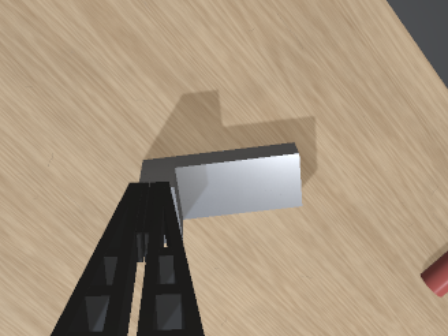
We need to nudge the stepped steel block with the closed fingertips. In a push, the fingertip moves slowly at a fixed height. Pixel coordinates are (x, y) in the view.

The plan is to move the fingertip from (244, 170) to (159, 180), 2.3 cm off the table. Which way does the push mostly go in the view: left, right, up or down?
left

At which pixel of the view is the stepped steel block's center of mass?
(208, 188)

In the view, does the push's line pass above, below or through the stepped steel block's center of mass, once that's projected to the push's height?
Above it

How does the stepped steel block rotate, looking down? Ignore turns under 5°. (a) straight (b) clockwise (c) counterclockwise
c
